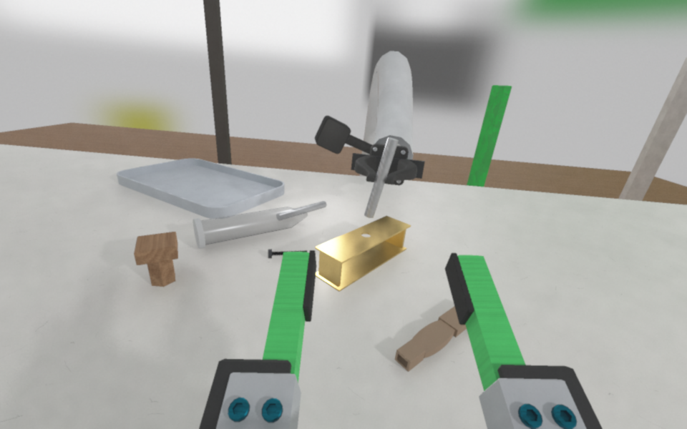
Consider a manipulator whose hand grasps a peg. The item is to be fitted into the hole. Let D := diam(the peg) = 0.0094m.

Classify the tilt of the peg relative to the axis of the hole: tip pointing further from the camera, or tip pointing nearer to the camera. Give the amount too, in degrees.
0°
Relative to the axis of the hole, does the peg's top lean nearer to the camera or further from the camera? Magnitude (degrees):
0°
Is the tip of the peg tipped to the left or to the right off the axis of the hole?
Left
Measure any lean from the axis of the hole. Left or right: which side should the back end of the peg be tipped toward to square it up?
Left
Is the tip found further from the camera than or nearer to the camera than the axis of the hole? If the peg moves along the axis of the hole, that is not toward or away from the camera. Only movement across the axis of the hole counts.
Further
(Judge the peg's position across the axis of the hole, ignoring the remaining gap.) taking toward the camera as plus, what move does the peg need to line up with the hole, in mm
+7 mm
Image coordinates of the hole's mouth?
(366, 234)
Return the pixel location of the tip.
(368, 215)
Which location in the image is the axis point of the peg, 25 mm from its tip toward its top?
(376, 192)
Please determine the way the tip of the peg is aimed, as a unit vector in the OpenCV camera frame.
[-0.24, 0.88, 0.41]
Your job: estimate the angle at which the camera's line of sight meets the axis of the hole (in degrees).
63°
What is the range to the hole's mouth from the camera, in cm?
29.0 cm
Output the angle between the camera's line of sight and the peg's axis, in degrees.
67°
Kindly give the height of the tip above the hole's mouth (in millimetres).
17 mm
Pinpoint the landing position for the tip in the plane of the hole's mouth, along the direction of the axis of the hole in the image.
(366, 231)
